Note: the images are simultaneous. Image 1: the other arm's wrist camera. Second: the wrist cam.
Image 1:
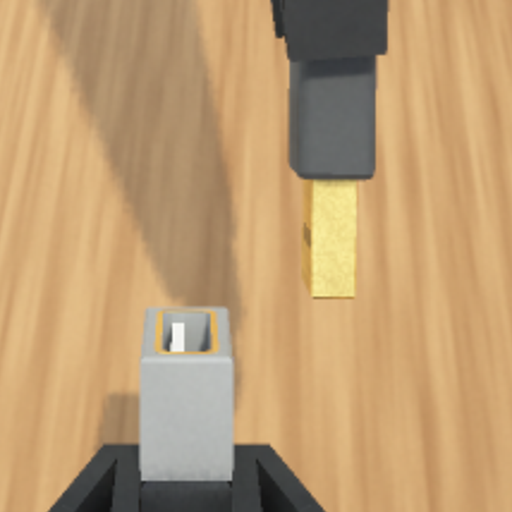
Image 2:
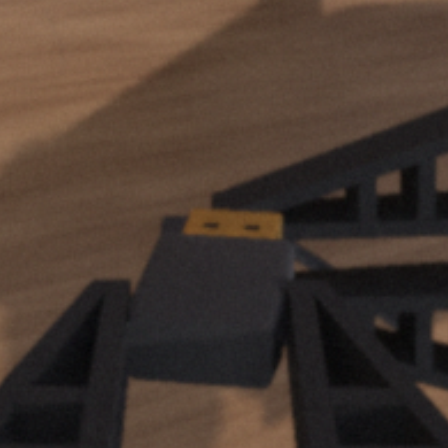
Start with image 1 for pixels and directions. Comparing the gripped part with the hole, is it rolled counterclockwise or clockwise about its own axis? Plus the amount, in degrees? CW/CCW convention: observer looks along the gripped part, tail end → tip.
clockwise, 1°
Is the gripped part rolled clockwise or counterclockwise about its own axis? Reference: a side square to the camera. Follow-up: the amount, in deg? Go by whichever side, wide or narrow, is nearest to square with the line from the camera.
counterclockwise, 6°
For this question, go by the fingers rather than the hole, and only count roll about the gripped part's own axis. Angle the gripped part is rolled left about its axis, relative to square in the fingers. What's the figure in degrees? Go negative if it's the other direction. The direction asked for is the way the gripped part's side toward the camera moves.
0
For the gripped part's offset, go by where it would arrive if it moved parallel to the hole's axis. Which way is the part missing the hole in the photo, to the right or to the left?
It's missing it to the right.
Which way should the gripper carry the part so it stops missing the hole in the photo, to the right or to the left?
It should carry it to the left.
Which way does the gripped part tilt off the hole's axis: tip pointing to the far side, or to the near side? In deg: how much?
near side, 7°
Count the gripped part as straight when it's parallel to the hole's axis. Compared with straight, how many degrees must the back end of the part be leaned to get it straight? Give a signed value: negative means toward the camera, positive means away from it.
-7°
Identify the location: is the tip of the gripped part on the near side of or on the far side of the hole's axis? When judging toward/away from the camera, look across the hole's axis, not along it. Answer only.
near side
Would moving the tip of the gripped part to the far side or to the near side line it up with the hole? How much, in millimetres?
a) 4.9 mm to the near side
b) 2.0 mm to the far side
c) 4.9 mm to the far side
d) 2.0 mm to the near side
b
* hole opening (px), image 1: [186, 330]
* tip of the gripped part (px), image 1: [327, 288]
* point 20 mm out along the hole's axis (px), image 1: [186, 146]
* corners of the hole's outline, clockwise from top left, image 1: [163, 312], [209, 312], [212, 351], [161, 351]
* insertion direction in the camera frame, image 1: [0.00, 0.99, 0.15]
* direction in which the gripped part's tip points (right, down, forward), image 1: [-0.01, 1.00, 0.02]
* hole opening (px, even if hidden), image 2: [215, 310]
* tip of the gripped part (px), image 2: [236, 226]
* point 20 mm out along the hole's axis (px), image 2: [216, 385]
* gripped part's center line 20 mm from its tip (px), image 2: [217, 290]
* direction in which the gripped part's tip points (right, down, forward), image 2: [0.13, -0.14, 0.98]
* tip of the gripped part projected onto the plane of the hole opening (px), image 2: [235, 211]
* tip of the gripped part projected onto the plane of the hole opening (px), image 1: [326, 339]
